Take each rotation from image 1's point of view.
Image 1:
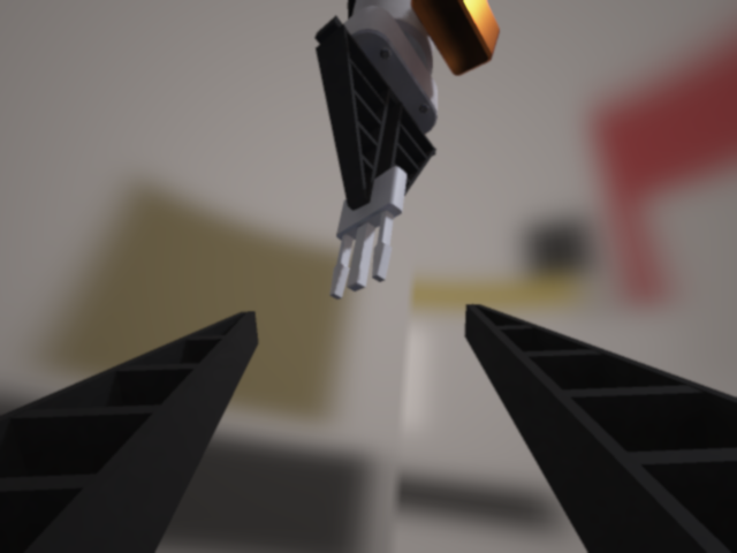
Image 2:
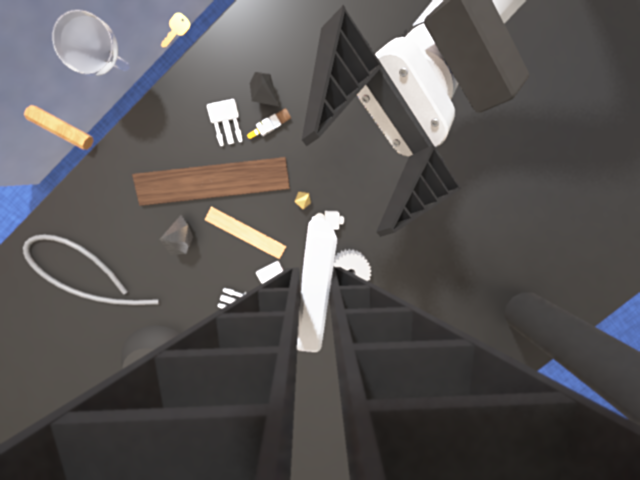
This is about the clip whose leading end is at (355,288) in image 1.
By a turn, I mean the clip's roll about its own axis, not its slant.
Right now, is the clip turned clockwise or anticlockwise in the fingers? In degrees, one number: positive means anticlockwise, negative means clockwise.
9
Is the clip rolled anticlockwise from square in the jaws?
Yes
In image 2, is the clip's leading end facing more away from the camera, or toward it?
Away
